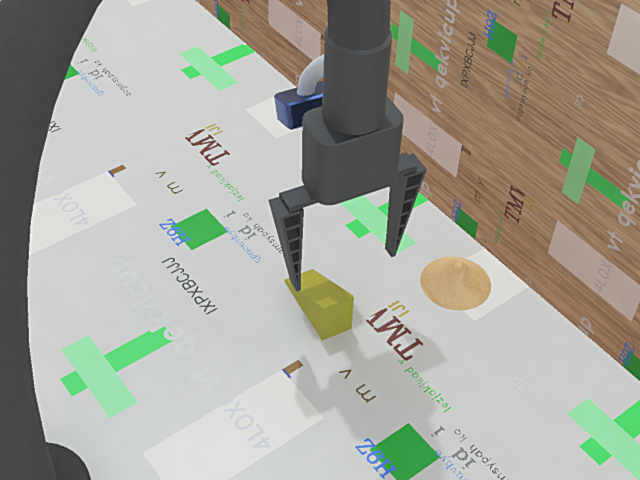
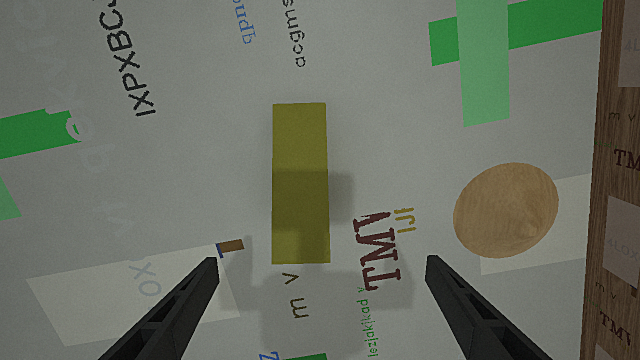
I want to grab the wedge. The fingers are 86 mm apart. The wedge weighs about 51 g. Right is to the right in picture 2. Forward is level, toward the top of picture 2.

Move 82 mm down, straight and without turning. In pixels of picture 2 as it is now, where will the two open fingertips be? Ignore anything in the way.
(257, 198) and (384, 197)

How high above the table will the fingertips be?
-12 mm

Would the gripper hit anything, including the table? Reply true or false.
true
